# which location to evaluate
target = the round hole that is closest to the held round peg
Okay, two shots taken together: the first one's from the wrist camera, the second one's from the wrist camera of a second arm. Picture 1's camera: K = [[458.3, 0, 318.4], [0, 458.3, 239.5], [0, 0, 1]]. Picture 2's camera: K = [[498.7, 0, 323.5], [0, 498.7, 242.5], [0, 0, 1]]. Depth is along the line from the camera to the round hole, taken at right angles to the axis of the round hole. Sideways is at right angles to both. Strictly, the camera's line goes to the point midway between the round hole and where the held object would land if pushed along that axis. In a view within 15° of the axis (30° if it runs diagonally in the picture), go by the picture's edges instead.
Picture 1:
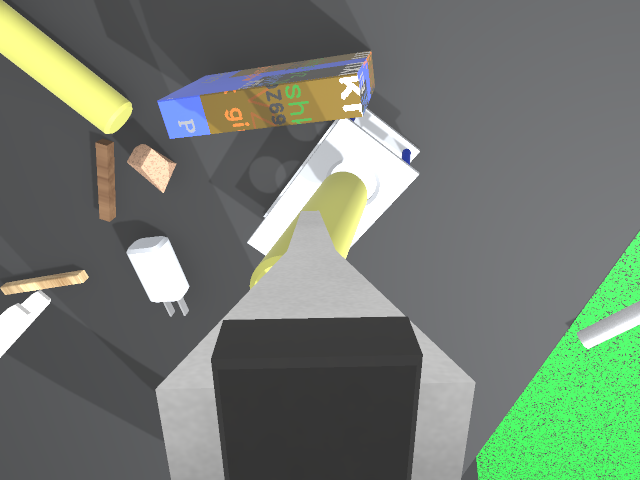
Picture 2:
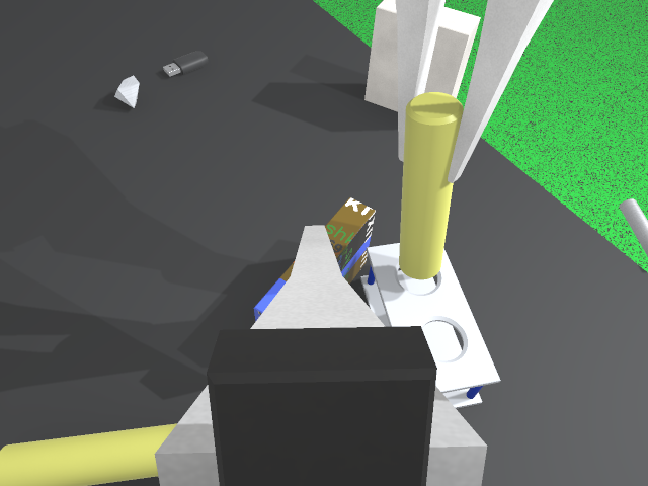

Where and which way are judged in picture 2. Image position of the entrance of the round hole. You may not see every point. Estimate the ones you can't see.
(418, 275)
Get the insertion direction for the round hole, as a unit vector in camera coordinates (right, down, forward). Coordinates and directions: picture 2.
[-0.04, 0.60, 0.80]
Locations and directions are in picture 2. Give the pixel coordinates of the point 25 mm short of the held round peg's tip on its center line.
(422, 236)
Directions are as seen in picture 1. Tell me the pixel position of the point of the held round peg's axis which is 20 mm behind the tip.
(337, 206)
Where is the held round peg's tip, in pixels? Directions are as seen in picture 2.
(419, 265)
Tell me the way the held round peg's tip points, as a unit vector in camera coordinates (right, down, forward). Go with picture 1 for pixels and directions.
[0.20, -0.37, 0.91]
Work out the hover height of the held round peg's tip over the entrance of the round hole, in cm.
1.34
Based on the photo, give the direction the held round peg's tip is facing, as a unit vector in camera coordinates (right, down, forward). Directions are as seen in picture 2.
[0.08, 0.68, 0.73]
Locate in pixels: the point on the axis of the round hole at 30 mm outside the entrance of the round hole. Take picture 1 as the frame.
(343, 209)
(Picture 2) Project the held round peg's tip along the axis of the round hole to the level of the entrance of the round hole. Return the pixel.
(415, 277)
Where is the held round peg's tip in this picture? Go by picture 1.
(343, 194)
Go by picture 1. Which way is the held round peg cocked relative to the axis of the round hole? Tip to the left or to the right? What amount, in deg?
3° right
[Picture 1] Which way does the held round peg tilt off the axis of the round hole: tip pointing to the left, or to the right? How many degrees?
3° right
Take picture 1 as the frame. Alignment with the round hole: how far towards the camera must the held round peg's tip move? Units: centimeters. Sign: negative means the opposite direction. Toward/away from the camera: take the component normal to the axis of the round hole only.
0.07
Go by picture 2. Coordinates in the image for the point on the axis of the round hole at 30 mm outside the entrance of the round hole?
(427, 246)
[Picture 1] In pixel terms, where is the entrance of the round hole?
(352, 184)
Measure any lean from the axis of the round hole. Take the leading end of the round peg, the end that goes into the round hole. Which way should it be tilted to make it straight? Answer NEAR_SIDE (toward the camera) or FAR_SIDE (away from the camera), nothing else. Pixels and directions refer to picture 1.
NEAR_SIDE
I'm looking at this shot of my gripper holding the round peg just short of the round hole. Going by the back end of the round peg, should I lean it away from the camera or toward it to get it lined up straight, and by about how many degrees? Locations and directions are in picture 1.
Away from the camera, 9°
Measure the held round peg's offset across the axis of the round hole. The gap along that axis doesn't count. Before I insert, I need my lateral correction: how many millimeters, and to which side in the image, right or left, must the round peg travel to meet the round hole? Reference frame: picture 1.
2.4 mm, right
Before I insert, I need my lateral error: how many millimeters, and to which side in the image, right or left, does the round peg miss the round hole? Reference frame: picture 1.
2.4 mm, left
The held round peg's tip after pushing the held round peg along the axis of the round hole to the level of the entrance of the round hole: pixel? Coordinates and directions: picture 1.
(347, 183)
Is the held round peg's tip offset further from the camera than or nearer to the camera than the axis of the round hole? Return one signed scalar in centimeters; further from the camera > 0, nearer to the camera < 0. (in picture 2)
-0.24
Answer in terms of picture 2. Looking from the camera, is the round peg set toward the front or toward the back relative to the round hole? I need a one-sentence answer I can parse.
It is set toward the front.
